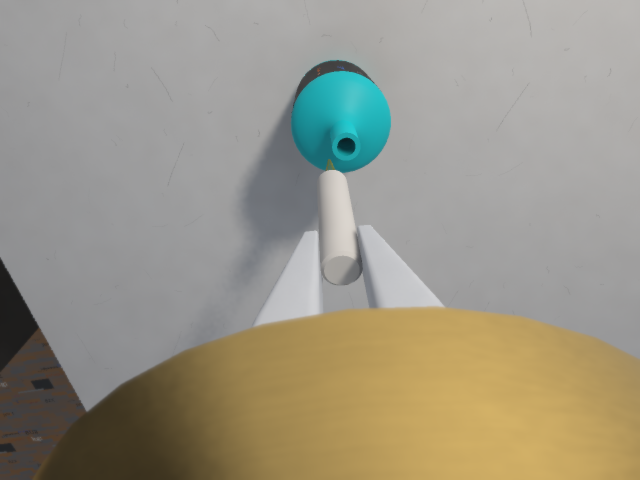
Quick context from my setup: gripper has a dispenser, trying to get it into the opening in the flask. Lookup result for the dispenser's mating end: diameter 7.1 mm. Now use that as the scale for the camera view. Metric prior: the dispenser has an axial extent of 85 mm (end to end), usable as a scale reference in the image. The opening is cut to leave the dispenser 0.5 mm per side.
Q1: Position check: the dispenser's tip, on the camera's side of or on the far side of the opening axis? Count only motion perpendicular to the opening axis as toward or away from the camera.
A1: far side
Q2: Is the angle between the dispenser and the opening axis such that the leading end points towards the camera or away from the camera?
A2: towards
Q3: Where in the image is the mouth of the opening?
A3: (346, 146)
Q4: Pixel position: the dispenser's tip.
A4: (329, 160)
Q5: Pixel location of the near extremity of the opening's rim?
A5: (344, 137)
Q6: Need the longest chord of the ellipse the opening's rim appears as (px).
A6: 19 px
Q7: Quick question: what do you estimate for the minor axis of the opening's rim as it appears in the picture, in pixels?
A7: 18 px
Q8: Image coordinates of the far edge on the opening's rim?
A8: (347, 155)
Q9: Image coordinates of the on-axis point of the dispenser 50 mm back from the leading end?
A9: (335, 213)
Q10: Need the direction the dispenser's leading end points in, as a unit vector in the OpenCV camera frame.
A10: [-0.02, -0.52, 0.86]
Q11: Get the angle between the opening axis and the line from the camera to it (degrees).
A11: 16°
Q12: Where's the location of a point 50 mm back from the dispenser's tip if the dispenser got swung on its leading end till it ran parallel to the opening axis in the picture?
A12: (333, 203)
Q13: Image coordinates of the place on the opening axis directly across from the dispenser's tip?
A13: (346, 147)
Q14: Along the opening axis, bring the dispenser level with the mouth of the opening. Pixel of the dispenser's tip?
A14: (329, 159)
